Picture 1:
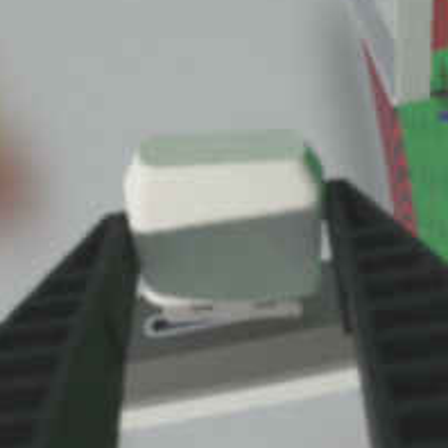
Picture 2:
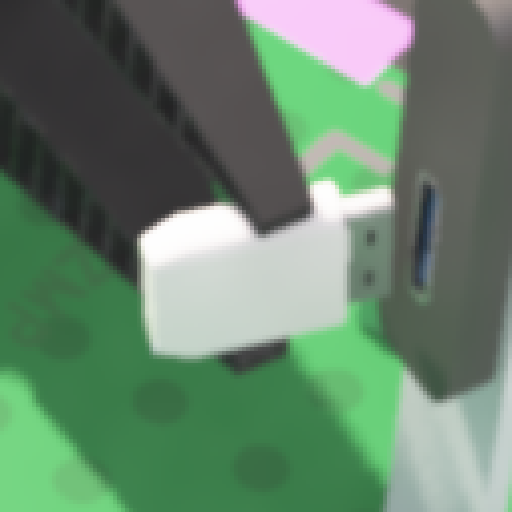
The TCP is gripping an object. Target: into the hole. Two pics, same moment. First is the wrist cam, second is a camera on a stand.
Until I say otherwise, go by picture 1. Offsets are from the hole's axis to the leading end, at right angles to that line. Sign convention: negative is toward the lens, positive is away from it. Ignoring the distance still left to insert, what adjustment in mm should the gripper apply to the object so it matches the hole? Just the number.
4.7

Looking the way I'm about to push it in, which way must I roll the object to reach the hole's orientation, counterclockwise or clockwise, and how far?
Counterclockwise, 5°.

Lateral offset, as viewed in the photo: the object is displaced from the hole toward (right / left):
Right

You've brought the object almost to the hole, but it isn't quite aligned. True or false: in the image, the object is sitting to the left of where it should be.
False

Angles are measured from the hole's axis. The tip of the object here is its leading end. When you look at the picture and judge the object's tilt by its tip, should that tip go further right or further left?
The tip should go further right.

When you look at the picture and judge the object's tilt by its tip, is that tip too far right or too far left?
The tip is too far left.

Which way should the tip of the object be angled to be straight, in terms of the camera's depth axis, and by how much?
Toward the camera, 16°
